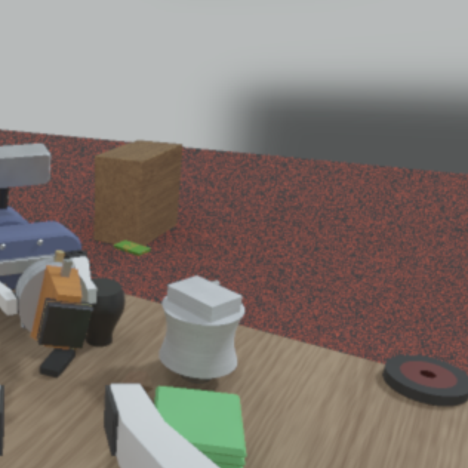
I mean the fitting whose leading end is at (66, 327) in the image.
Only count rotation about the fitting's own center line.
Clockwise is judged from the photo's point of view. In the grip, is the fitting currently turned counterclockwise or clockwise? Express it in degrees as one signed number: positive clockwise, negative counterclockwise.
+12
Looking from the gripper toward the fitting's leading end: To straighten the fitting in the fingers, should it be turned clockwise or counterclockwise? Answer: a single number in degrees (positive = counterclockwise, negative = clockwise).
-12
